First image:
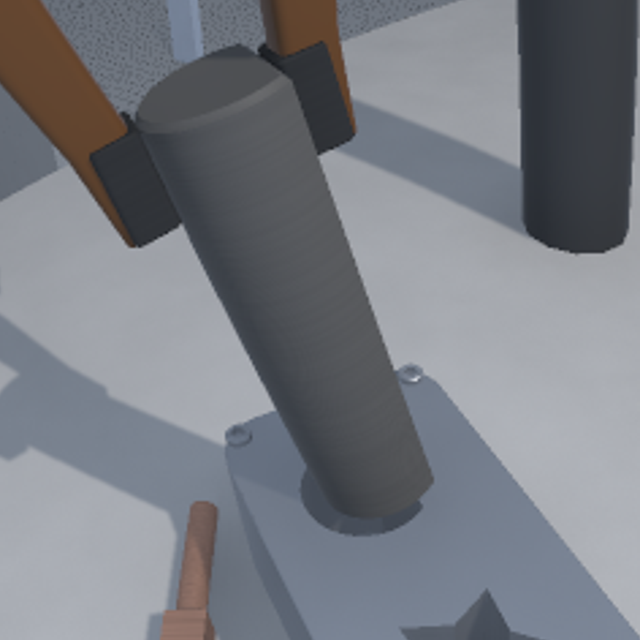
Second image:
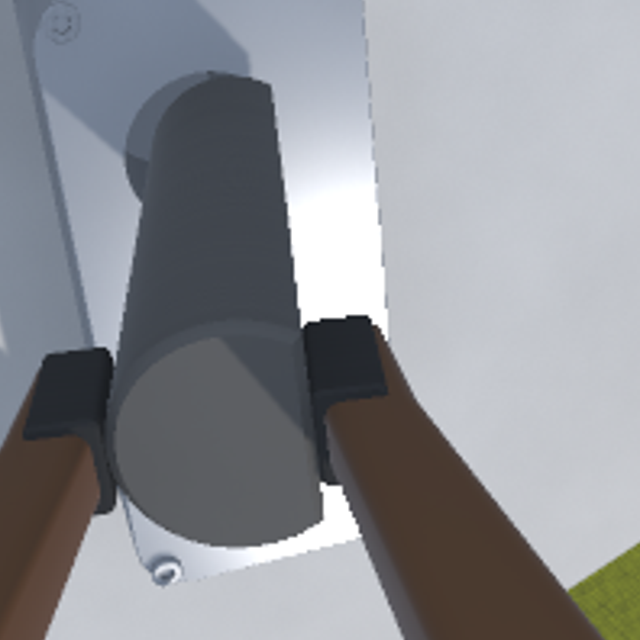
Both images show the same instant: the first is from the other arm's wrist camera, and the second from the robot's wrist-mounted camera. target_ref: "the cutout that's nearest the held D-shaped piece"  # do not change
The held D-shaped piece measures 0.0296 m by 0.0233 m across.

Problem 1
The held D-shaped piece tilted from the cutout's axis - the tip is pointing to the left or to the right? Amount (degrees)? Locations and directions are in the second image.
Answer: right, 13°

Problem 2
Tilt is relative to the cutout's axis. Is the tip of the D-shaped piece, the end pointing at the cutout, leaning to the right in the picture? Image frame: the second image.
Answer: Yes

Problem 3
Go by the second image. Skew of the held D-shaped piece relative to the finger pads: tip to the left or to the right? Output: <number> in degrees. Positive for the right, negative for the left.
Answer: 0

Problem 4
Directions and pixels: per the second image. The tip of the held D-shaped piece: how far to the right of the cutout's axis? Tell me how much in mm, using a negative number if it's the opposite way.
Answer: +4

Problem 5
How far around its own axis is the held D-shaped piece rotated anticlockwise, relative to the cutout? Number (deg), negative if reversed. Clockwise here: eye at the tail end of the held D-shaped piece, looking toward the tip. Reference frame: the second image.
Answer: +1

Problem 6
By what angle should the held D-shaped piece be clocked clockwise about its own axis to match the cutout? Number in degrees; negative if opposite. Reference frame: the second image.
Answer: +1

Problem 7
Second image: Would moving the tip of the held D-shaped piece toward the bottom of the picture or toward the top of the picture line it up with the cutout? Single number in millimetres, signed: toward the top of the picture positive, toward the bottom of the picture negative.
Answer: -1

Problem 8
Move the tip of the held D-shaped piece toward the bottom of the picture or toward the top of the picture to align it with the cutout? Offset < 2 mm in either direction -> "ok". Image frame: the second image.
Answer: ok

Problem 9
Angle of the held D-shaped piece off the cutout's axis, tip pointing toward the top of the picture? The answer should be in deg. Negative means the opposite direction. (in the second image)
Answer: -1
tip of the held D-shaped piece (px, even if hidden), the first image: (380, 468)
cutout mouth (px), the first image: (364, 484)
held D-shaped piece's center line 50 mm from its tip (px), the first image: (310, 308)
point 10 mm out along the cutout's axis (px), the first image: (362, 455)
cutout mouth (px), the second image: (207, 152)
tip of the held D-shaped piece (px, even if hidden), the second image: (233, 153)
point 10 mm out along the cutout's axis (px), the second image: (219, 171)
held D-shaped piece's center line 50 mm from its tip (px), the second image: (235, 264)
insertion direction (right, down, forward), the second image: [-0.26, -0.43, 0.86]
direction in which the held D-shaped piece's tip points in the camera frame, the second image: [-0.03, -0.43, 0.90]
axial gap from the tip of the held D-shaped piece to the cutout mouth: 3 mm
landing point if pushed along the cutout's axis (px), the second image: (229, 148)
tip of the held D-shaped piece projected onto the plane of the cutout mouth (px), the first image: (380, 478)

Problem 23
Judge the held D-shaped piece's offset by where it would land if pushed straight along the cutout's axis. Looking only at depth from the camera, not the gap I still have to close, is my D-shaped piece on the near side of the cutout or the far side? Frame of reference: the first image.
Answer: It's on the far side.

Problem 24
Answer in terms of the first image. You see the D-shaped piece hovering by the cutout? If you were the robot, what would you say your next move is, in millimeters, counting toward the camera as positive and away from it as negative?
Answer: +2 mm

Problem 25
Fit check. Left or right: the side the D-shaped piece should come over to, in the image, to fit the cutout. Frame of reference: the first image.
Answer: Left

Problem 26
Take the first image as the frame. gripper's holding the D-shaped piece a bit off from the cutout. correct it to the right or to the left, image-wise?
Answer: to the left
